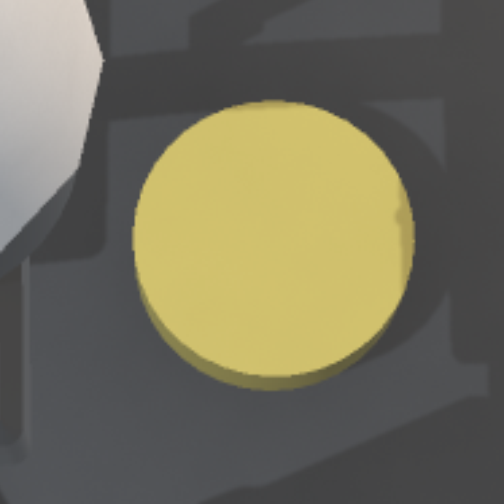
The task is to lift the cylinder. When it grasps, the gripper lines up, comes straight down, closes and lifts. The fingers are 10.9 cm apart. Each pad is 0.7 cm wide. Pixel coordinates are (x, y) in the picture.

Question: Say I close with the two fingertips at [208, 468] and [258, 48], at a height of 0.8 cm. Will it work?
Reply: Yes.
